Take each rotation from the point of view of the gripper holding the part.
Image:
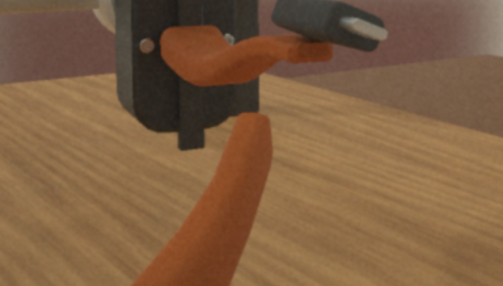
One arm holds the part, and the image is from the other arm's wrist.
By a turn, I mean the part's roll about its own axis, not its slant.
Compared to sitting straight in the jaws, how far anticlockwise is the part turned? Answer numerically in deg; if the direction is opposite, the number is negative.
22.6
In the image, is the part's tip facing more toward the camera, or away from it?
Toward
